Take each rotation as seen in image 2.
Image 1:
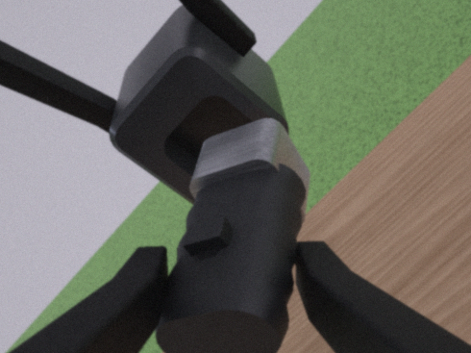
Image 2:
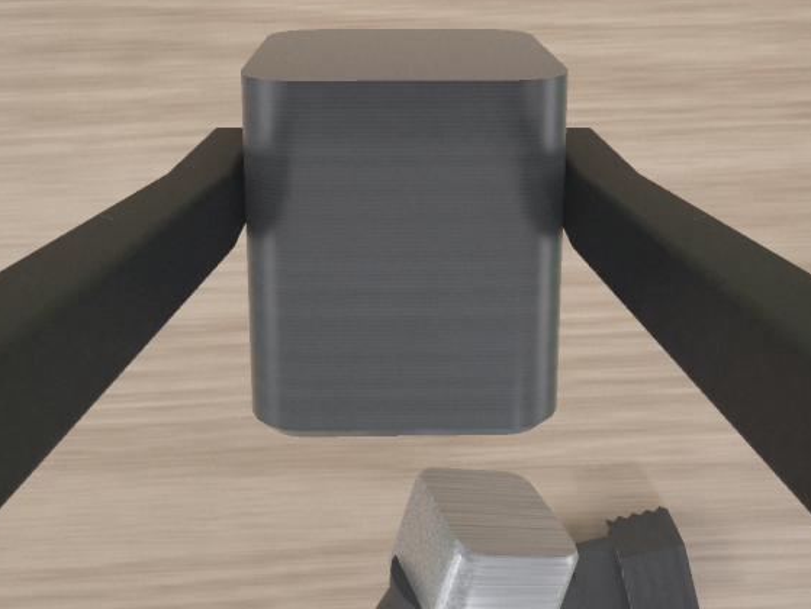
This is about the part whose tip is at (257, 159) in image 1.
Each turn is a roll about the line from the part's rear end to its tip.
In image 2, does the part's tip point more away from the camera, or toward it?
Toward

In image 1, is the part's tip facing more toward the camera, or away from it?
Away

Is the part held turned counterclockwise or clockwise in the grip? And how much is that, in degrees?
Clockwise, 28°
